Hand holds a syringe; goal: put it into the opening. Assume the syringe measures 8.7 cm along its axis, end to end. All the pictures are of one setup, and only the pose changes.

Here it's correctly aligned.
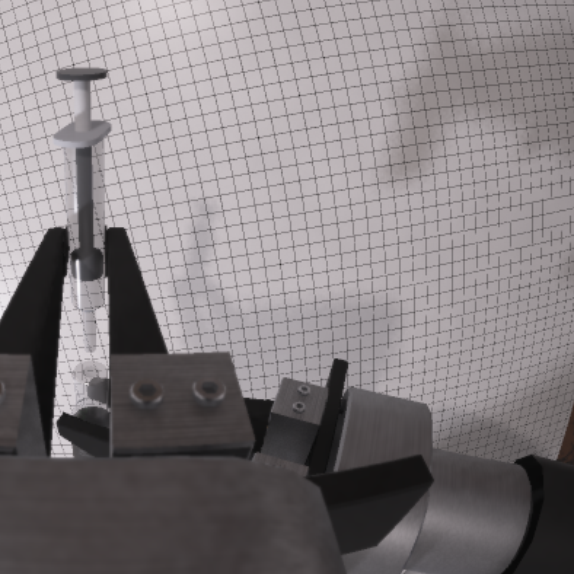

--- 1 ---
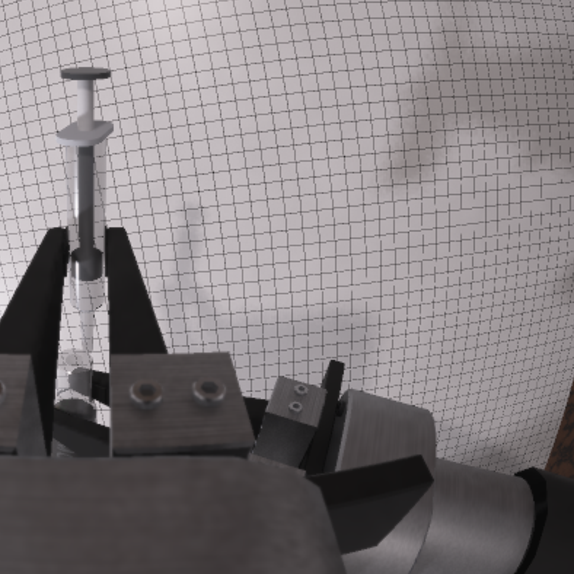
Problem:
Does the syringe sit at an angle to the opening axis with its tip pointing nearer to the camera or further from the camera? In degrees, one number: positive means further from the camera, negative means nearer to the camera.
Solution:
-1
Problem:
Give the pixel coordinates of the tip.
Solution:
(87, 350)
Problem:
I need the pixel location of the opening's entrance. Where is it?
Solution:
(74, 360)
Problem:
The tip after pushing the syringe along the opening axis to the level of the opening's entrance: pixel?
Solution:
(87, 350)
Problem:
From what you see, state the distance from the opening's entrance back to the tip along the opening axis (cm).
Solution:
0.0

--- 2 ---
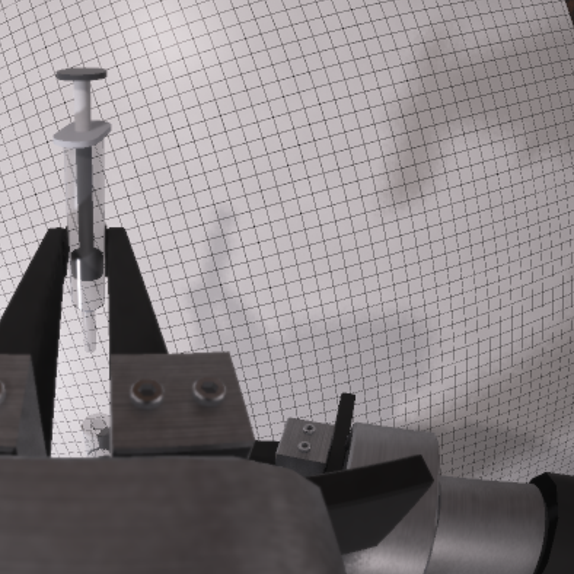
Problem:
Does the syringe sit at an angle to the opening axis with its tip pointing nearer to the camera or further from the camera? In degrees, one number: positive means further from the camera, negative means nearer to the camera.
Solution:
5
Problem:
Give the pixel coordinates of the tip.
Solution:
(89, 349)
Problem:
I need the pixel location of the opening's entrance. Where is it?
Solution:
(98, 424)
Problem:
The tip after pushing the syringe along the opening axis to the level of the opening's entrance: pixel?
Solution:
(97, 408)
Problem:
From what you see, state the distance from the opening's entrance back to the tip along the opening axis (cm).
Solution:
2.8

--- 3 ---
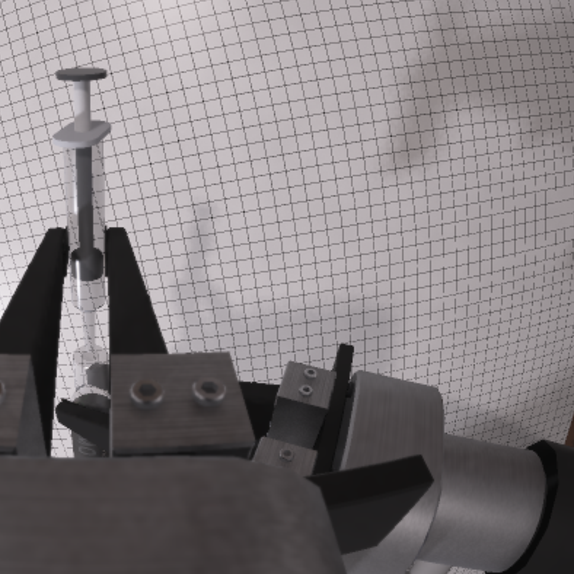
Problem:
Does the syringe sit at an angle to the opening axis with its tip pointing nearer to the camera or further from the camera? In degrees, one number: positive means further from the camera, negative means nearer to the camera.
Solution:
0
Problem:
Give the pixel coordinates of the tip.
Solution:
(90, 349)
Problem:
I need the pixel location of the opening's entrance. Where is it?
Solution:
(90, 355)
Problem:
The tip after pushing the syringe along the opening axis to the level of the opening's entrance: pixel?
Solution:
(90, 355)
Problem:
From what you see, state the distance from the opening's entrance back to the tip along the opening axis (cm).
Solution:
0.3

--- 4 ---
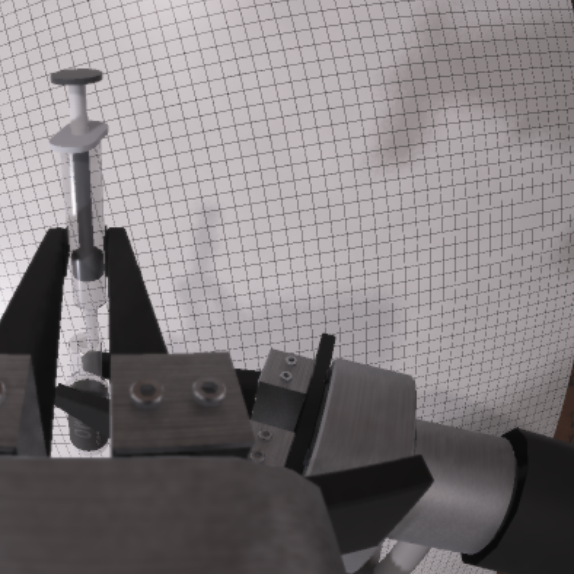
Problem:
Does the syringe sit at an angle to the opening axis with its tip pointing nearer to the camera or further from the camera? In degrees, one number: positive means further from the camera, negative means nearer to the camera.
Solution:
2
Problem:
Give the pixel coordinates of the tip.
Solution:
(92, 345)
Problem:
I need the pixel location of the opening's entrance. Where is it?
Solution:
(85, 342)
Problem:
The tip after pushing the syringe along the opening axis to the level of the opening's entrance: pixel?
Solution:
(93, 360)
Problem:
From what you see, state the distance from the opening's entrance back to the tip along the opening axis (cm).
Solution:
0.7
